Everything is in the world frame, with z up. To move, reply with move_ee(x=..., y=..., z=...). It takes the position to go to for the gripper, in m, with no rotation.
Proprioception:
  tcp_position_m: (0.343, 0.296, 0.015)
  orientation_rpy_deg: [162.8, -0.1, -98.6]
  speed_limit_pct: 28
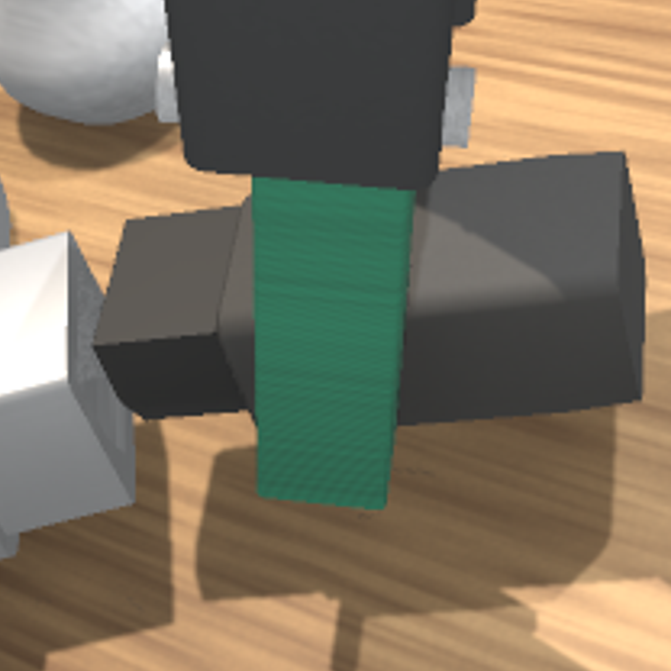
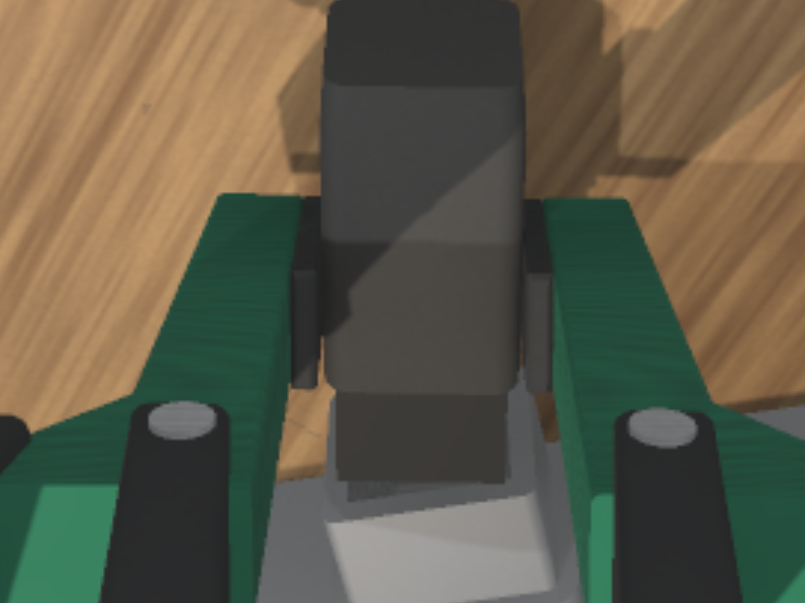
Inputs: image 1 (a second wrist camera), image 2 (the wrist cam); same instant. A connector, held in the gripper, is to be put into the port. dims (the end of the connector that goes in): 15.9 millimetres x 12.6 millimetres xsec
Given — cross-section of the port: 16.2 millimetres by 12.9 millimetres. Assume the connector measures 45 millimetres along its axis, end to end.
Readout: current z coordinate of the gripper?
0.015 m

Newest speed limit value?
28%

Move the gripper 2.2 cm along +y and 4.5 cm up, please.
move_ee(x=0.343, y=0.318, z=0.060)
